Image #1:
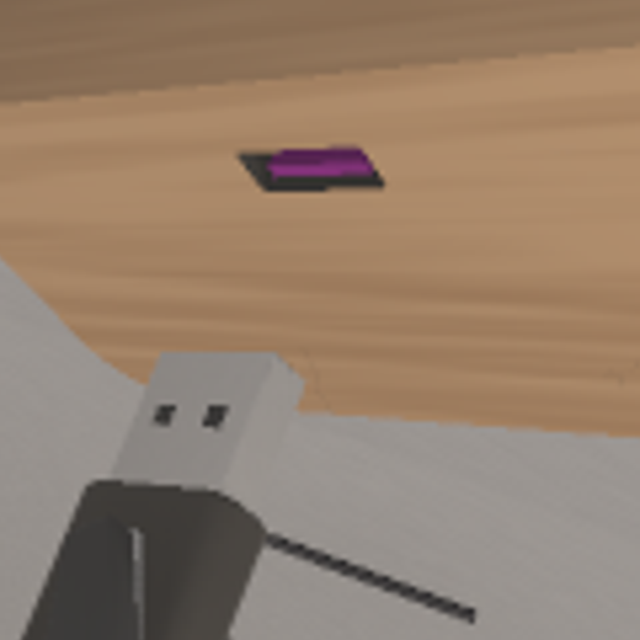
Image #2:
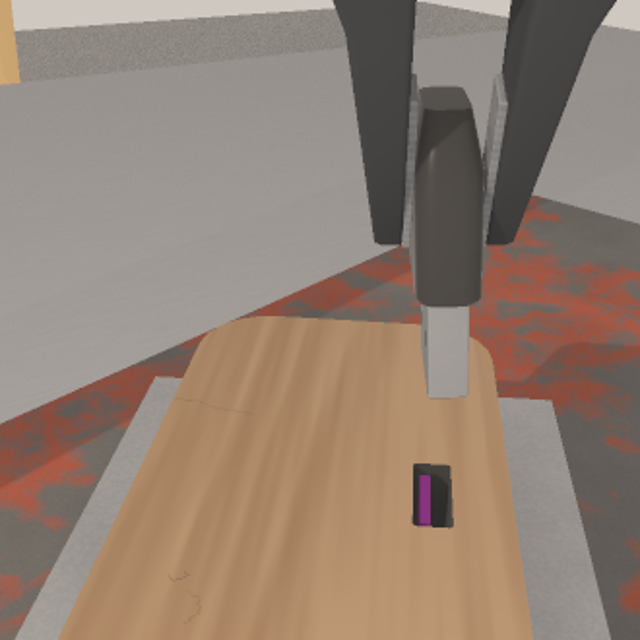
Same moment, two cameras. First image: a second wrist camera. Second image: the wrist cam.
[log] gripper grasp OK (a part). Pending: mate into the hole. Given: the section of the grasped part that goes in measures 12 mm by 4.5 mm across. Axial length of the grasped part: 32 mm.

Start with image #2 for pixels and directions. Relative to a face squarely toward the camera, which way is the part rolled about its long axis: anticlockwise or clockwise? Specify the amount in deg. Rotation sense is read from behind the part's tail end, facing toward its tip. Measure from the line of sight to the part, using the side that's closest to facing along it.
Anticlockwise, 5°

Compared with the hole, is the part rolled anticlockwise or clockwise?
Anticlockwise

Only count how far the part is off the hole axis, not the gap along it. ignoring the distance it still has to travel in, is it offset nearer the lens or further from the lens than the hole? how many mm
nearer the lens, 1 mm
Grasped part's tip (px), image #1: (233,365)
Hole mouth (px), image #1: (310,170)
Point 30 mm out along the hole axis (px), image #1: (160,491)
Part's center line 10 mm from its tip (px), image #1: (186,480)
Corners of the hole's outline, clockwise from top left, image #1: (234,153), (360,146), (388,188), (263,192)
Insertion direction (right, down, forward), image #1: [0.40, -0.89, 0.22]
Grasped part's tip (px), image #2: (443,371)
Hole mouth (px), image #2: (432,493)
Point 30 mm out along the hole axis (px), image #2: (450,277)
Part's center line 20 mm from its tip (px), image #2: (444,210)
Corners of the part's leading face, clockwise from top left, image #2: (420,347), (457,346), (468,398), (427,400)
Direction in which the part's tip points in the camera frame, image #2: [0.02, 0.92, 0.38]
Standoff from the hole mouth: 19 mm
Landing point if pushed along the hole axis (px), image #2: (432,500)
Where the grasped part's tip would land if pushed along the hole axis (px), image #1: (323,169)

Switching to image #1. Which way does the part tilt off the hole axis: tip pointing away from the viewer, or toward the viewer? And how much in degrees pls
Toward, 3°

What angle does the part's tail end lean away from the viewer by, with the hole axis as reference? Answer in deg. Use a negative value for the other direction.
3
